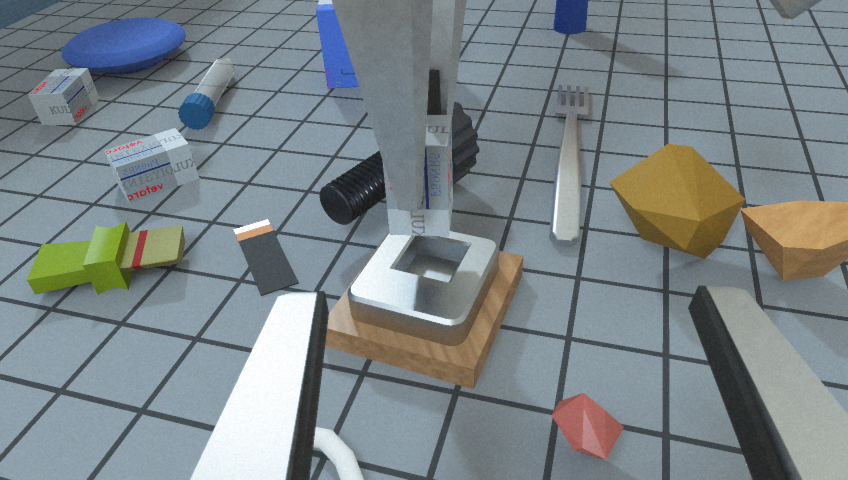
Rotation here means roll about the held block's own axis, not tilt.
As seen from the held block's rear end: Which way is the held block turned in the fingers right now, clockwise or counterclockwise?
Counterclockwise
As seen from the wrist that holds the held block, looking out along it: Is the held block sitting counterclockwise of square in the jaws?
Yes
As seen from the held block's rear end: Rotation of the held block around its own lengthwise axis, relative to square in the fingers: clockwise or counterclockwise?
Counterclockwise
